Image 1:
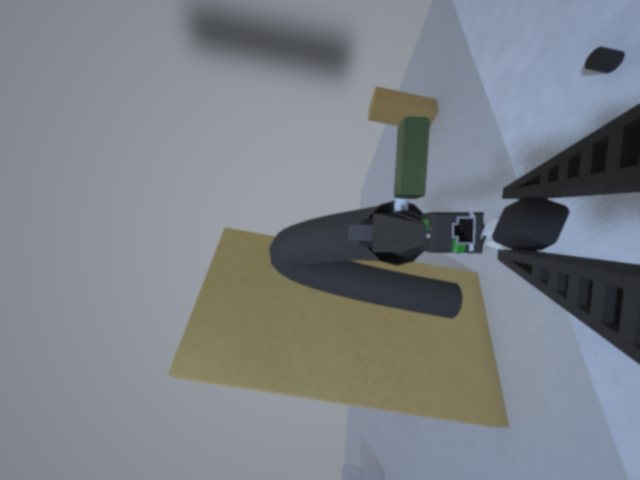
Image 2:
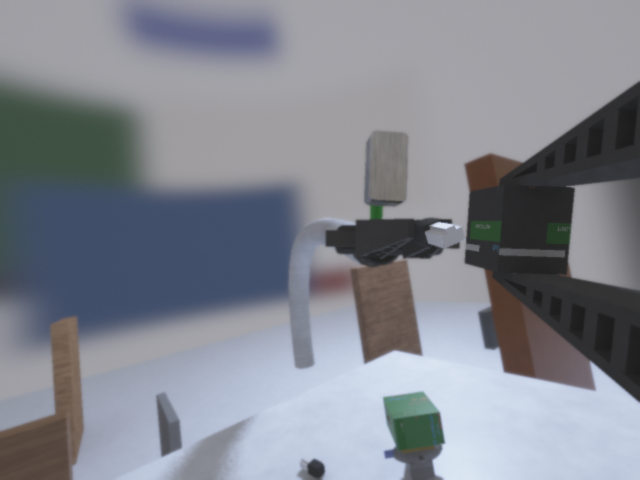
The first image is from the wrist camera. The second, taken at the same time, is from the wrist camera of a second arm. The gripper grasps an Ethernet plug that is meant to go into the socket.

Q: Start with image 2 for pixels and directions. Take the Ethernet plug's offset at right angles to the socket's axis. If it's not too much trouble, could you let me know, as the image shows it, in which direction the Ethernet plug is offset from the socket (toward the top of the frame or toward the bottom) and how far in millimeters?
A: Toward the bottom of the frame, 1.0 mm

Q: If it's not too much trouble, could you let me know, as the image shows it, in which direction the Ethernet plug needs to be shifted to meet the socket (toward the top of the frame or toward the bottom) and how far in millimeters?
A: Toward the top of the frame, 1.0 mm

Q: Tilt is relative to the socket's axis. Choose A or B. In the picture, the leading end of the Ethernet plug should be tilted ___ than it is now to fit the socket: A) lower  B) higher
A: B

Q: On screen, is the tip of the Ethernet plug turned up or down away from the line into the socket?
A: down

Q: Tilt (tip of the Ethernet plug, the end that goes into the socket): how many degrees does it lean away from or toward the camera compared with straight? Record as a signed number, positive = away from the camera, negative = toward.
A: 8°

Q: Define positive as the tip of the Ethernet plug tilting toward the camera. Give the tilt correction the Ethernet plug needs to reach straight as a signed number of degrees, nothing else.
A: 8

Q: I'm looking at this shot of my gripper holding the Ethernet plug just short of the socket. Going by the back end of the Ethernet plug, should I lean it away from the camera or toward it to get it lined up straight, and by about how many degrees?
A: Away from the camera, 8°

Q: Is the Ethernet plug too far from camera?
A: Yes

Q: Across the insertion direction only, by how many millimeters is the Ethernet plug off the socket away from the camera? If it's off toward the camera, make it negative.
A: +1.7 mm
